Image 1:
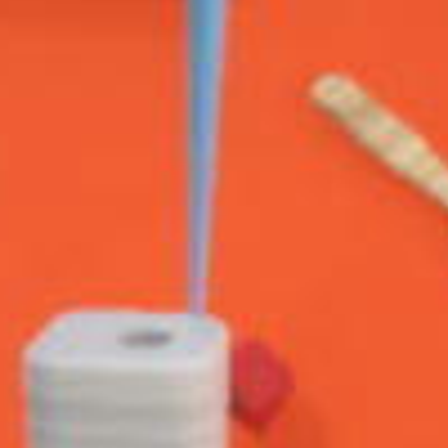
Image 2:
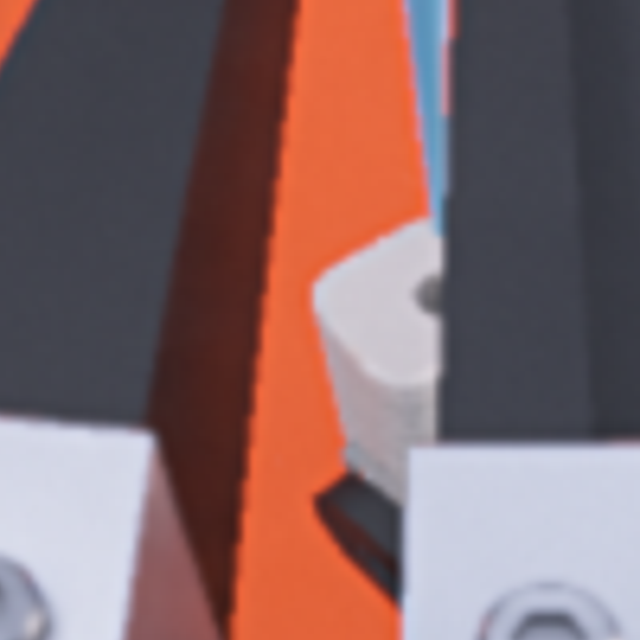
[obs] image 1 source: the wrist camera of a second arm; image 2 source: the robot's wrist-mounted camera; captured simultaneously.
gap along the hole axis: 0.4 mm

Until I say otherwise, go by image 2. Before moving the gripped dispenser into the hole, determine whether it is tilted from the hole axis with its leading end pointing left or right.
left

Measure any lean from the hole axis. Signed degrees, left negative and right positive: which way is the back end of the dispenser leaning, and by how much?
+2°
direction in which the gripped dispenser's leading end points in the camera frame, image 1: [-0.04, 0.90, 0.44]
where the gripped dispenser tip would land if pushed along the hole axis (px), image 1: (196, 321)
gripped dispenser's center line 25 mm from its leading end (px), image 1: (204, 71)
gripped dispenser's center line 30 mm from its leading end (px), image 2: (427, 36)
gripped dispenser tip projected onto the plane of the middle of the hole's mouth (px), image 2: (438, 235)
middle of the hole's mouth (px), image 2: (442, 294)
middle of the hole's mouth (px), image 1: (144, 338)
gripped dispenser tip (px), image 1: (196, 317)
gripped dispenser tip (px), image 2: (437, 232)
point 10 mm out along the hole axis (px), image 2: (434, 236)

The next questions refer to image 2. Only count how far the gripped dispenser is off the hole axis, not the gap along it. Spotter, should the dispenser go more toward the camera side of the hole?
Yes

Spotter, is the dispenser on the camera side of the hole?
No
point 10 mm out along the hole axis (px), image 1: (142, 237)
